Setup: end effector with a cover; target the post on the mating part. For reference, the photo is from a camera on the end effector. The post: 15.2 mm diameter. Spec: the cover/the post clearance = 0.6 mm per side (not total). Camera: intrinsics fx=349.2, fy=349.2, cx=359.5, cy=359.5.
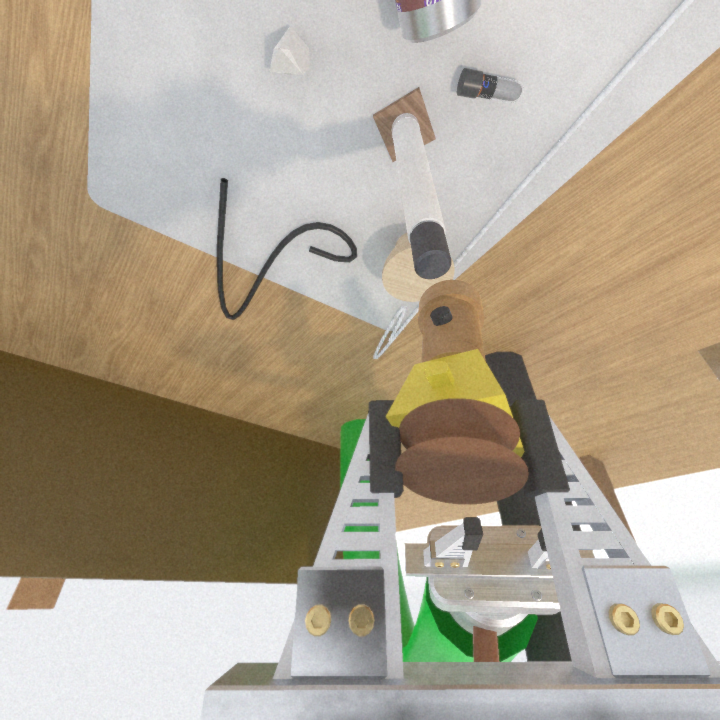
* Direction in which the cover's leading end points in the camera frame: [0.15, -0.68, 0.72]
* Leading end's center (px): (449, 306)
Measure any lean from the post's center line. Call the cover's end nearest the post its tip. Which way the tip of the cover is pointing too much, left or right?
It points too much to the right.
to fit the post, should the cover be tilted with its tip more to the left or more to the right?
left
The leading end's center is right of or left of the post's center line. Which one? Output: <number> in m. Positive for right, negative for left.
0.0029
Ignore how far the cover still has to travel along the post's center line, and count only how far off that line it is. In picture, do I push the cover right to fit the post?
No
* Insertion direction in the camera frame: [-0.01, -0.82, 0.58]
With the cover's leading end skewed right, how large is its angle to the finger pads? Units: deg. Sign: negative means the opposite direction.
9
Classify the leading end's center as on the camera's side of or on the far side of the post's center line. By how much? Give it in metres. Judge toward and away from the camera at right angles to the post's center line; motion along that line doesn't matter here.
Camera's side, 0.0045 m
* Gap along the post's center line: 0.0271 m
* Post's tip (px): (433, 267)
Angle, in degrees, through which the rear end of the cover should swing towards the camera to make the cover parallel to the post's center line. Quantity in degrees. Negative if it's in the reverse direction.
-14
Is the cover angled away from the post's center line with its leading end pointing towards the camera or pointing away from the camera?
Away
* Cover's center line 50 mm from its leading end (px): (455, 419)
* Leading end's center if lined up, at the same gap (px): (443, 316)
